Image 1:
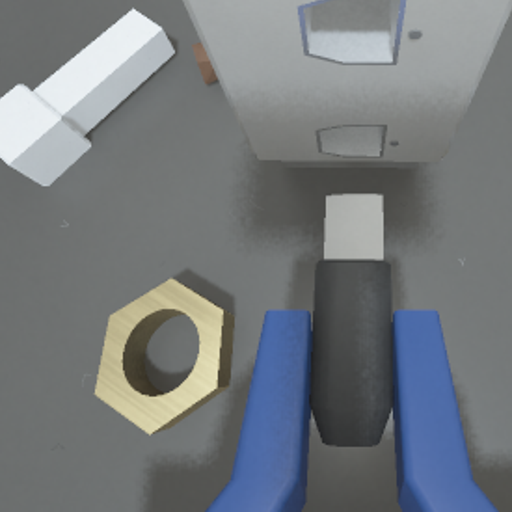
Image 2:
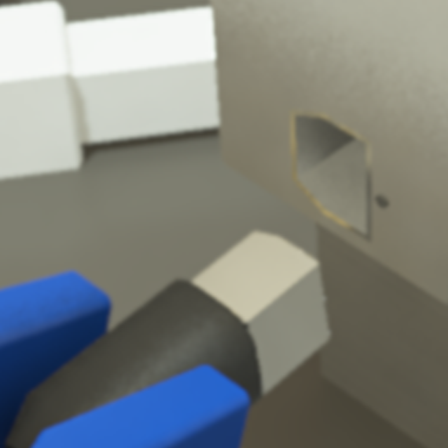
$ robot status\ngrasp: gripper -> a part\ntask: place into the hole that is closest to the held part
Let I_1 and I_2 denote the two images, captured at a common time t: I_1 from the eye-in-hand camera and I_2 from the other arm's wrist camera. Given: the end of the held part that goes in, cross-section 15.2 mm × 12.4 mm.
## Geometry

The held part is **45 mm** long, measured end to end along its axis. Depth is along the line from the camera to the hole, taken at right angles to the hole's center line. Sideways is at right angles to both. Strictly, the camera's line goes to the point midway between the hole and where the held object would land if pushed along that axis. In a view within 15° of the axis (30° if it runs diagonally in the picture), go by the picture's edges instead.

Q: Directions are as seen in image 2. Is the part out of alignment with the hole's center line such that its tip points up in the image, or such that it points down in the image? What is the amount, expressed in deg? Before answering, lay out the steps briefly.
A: Tip at x=292, y=278
20 mm back along its center line: x=183, y=367
If it were straight, that would be at x=182, y=358
The difference has a component of 8.6 px down in the image
At about 7.76 px/mm, that's 8.6 / 7.76 = 1.1 mm
Its rear end leans asin(1.1 / 20) = 3° that way, so its tip points up in the image
Answer: up, 3°
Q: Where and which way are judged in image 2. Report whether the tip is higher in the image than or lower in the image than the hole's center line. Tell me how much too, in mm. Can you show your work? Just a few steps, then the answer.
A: Tip at x=292, y=278, hole at x=331, y=168
Gap along the axis ≈ 8.6 mm
Pushed straight in, it lands at x=336, y=247
Its miss has a component of 67.4 px down in the image
Scale that way ≈ 7.41 px/mm
Offset = 67.4 / 7.41 = 9.1 mm
Answer: lower, 9.1 mm
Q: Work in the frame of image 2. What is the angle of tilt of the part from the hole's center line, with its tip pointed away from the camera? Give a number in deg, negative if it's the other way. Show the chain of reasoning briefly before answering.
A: If it were straight, the part would be seen about 60° from end-on
It's seen about 65° from end-on
Its rear end leans 65 - 60 = 5° farther from the camera, so its tip points closer to the camera
Answer: -5
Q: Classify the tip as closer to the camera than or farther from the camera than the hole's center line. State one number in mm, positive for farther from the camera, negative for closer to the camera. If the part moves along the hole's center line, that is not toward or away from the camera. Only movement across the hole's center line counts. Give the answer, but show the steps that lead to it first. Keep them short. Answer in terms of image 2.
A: Image 2: tip at x=292, y=278, hole at x=331, y=168
Image 1: tip at x=354, y=200, hole at x=351, y=142
Let g be the gap along the axis, d the offset away from image 2's camera, and s the offset downward in image 2
s ≈ 9.1 mm
In image 2 it looks 12.7 mm out along the axis: 0.84 g + 0.54 d - 0.01 s = 12.7
In image 1 it looks 0.9 mm across the axis (right is positive): -0.62 d + 0.79 s = 0.9
Solving: g = 8.7 mm, d = 10.1 mm
Answer: 10.1
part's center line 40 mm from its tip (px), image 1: x=351, y=410
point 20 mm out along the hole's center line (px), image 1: x=350, y=237
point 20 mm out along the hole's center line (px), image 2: x=221, y=243
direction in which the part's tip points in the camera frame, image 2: [0.68, -0.55, 0.49]
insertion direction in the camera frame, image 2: [0.67, -0.48, 0.56]
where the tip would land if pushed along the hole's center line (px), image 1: x=354, y=164
